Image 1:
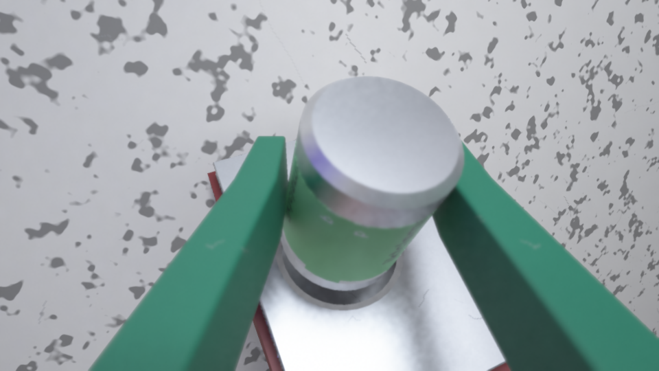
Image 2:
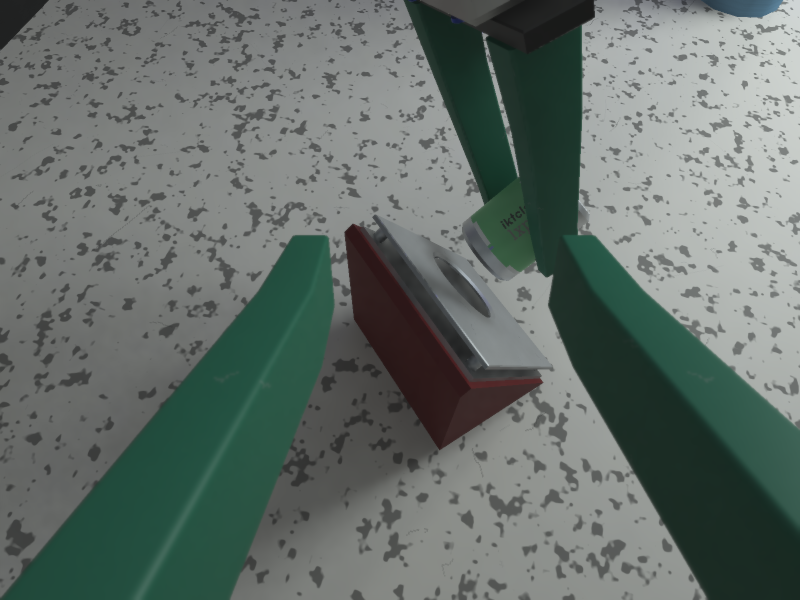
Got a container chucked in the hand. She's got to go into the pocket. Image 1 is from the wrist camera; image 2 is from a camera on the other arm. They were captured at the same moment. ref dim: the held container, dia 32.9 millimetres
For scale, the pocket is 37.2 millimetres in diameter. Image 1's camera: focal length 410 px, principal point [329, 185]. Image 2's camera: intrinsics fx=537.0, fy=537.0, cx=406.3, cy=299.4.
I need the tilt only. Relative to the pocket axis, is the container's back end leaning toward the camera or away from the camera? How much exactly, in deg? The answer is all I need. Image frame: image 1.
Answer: 1 deg away
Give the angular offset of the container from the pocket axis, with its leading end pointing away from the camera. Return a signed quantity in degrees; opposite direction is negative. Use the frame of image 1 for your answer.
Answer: -1
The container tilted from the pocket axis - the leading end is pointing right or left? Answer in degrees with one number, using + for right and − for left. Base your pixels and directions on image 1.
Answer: -6
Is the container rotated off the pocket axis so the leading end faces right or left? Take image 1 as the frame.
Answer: left
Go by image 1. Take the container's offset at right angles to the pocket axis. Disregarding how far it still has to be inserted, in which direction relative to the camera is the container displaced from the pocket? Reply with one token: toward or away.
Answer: toward
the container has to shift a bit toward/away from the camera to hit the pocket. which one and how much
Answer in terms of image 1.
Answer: away, 4.9 mm
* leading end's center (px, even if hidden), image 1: [338, 235]
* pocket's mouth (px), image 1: [340, 246]
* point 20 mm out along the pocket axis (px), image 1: [347, 214]
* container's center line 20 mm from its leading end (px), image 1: [355, 198]
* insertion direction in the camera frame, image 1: [-0.08, 0.55, 0.83]
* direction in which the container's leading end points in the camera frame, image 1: [-0.19, 0.55, 0.82]
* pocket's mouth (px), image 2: [464, 285]
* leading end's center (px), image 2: [482, 253]
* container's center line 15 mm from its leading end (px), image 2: [509, 232]
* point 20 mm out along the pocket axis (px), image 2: [497, 255]
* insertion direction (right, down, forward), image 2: [-0.70, 0.65, 0.29]
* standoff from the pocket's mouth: 15.9 mm
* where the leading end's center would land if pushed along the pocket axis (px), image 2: [456, 277]
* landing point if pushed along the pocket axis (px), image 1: [333, 259]
